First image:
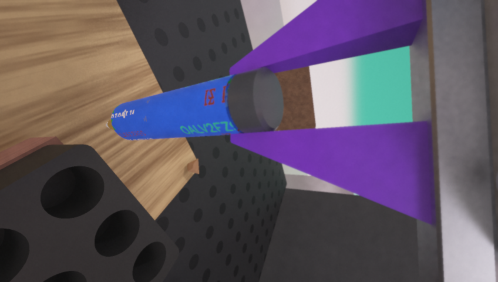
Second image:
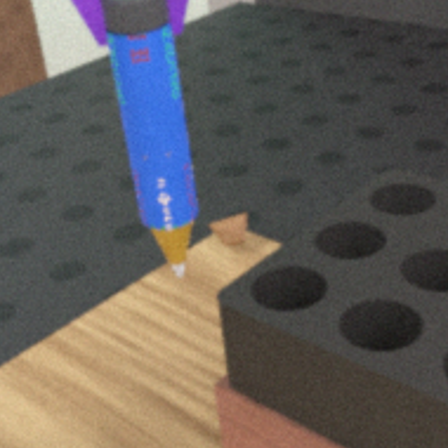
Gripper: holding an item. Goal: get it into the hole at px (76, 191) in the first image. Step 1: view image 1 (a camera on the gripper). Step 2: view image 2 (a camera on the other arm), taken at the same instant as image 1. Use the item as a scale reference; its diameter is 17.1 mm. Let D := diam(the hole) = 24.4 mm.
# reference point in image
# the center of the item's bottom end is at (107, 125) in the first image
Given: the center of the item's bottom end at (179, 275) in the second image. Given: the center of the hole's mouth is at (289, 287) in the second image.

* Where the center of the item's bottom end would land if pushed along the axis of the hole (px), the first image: (101, 125)
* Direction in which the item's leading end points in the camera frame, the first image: [-0.85, 0.03, 0.53]
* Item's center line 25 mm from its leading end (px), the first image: (133, 121)
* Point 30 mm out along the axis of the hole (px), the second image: (282, 204)
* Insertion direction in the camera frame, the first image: [-0.89, 0.01, 0.45]
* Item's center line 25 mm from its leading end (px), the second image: (169, 209)
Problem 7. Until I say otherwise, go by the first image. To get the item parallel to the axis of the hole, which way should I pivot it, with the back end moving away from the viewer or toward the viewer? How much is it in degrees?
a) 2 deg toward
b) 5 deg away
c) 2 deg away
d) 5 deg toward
b
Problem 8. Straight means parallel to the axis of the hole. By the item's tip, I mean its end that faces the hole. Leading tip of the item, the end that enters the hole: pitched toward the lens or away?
Away
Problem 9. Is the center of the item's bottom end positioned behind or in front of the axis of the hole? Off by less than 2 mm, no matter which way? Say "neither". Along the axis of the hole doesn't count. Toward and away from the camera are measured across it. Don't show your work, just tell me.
Behind
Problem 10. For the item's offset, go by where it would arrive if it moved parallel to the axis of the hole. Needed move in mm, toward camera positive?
6.6 mm
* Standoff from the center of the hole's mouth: 6.0 mm
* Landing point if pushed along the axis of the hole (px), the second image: (182, 291)
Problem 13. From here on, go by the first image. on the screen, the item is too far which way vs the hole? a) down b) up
b
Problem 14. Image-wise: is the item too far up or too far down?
Too far up
